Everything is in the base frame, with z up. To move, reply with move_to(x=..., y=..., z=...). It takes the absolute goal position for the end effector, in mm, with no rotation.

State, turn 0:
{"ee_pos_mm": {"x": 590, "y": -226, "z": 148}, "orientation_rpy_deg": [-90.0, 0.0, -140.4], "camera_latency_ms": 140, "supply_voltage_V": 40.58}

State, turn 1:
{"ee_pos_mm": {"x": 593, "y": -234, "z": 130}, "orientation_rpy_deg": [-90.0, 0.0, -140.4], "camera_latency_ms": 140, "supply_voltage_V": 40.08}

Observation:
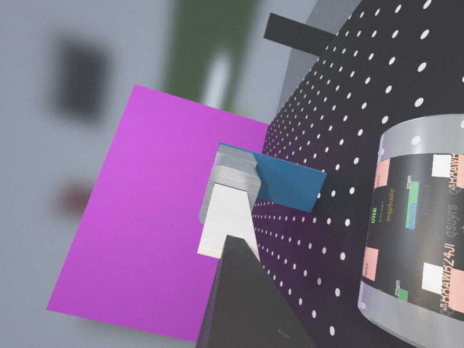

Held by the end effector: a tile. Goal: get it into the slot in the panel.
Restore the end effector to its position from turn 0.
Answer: move_to(x=590, y=-226, z=148)
